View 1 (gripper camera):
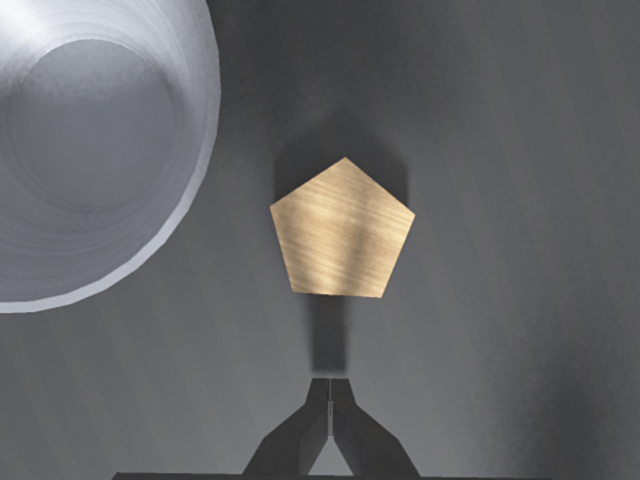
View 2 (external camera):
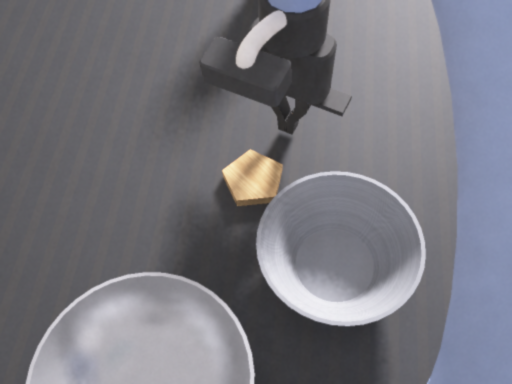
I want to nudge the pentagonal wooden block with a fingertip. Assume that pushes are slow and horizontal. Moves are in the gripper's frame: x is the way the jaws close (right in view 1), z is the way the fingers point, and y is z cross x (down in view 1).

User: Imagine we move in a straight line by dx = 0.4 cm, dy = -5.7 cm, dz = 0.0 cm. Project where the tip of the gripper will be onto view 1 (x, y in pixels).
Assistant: (338, 272)

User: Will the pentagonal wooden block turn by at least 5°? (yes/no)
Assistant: no

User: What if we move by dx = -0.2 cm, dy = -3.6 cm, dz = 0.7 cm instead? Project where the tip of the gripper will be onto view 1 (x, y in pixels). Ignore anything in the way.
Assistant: (326, 312)

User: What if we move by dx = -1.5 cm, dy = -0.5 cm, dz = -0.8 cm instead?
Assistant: (295, 392)

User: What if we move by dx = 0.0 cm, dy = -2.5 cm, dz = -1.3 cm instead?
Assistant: (330, 352)
